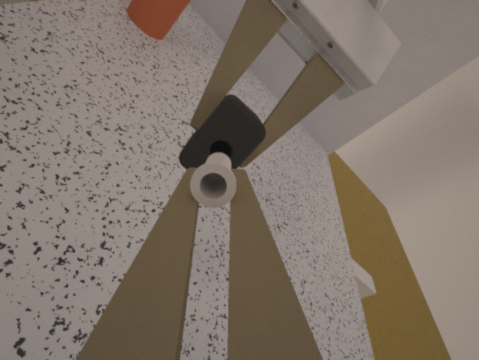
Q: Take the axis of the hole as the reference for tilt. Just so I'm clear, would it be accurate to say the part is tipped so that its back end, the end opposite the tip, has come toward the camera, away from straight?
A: Yes
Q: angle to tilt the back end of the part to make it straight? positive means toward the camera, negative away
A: -5.4°
